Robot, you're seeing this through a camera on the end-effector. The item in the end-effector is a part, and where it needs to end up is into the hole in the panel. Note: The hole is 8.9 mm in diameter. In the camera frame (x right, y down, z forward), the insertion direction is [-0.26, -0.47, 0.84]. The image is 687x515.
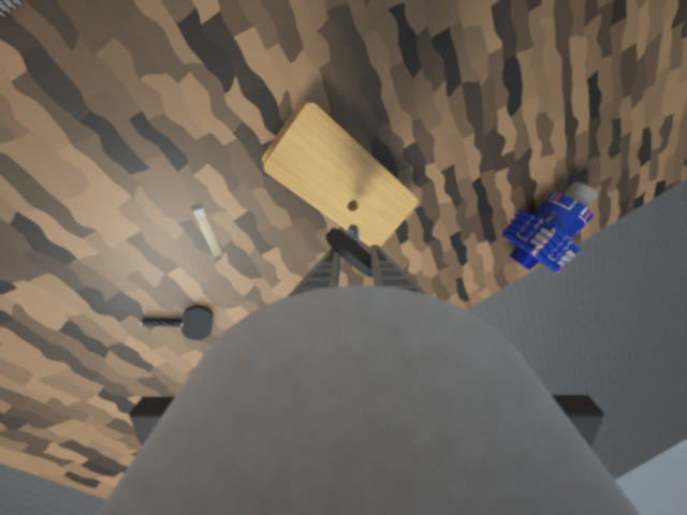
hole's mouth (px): (353, 205)
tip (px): (353, 229)
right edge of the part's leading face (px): (358, 229)
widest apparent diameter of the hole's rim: 12 px
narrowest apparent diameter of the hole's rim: 11 px
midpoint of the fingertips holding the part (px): (355, 253)
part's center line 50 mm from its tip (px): (353, 257)
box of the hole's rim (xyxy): [347, 200, 358, 211]
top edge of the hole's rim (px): (353, 200)
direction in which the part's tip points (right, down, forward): [0.03, -0.38, 0.92]
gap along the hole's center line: 30 mm
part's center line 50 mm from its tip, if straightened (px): (379, 265)
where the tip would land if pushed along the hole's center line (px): (341, 214)
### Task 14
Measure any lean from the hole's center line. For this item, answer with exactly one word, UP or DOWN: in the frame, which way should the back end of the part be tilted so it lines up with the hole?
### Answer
DOWN
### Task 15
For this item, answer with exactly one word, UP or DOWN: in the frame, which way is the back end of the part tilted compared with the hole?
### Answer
UP
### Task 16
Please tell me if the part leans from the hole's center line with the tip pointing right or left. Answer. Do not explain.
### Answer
right
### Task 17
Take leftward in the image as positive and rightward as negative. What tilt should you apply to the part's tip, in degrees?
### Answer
16.7°
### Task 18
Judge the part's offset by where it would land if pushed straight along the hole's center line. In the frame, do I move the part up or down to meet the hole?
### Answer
up
